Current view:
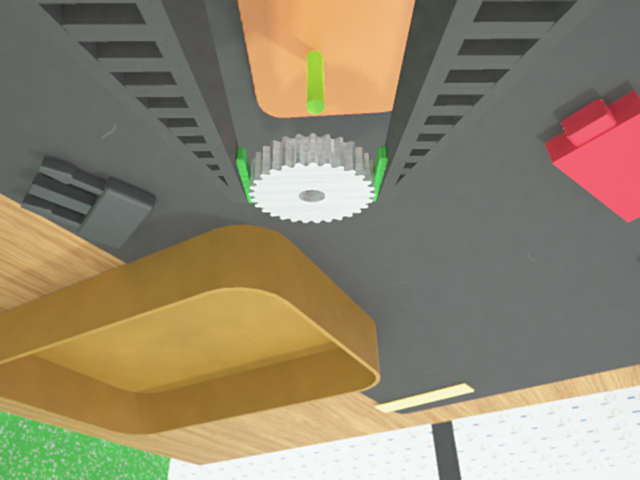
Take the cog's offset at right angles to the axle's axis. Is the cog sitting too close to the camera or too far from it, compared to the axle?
Too far
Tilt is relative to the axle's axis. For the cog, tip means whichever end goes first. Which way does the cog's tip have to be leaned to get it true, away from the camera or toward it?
Away
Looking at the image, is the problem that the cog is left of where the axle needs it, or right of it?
It's left of it.
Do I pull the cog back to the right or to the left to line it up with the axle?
right
